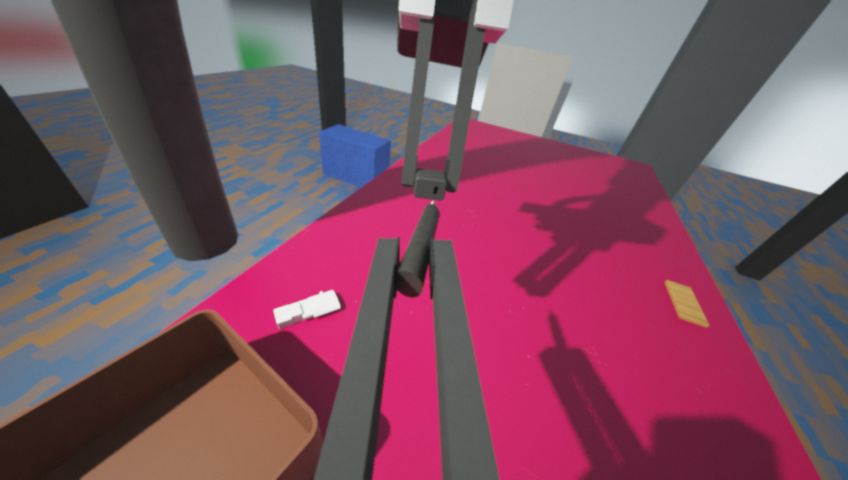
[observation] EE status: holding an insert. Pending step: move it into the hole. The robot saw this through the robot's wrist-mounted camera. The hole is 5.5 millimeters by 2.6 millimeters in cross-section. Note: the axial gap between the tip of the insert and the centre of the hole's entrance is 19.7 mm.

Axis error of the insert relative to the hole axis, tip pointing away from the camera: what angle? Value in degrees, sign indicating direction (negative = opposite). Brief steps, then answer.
Tip at [434, 204]
50 mm back along its center line: [416, 259]
If it were straight, that would be at [440, 262]
The difference has a component of 4.6 px closer to the camera
At about 2.13 px/mm, that's 4.6 / 2.13 = 2.2 mm
Its back end leans asin(2.2 / 50) = 3° that way, so its tip points farther from the camera
=> +3
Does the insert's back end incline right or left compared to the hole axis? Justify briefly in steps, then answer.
Tip at [434, 204]
50 mm back along its center line: [416, 259]
If it were straight, that would be at [440, 262]
The difference has a component of 23.4 px left
At about 2.64 px/mm, that's 23.4 / 2.64 = 8.9 mm
Its back end leans asin(8.9 / 50) = 10° that way, so its tip points right
=> Left
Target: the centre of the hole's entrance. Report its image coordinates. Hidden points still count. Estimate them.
[435, 190]
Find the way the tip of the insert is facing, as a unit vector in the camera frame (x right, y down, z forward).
[0.19, -0.52, 0.83]
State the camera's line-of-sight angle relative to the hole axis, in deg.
23°
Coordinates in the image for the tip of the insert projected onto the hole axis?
[437, 205]
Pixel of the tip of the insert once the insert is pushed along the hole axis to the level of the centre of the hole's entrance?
[433, 190]
